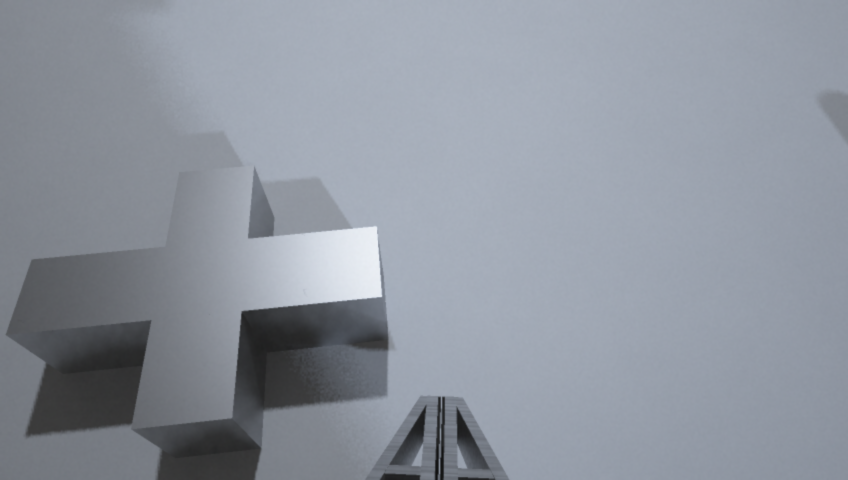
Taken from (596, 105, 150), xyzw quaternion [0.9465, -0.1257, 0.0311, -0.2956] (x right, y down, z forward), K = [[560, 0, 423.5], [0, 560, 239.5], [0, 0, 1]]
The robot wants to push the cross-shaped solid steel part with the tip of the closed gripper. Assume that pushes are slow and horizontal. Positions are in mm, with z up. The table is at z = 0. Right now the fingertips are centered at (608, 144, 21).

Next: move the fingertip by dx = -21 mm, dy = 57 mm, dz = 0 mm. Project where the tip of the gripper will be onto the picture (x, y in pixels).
(313, 237)

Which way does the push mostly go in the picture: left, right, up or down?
up

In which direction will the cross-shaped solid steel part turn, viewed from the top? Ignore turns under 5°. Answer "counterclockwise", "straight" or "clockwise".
counterclockwise

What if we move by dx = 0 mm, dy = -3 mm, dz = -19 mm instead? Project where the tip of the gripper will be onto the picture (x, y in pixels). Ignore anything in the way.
(444, 448)

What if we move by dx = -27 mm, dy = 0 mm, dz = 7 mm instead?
(319, 434)

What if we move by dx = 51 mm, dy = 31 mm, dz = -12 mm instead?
(581, 277)
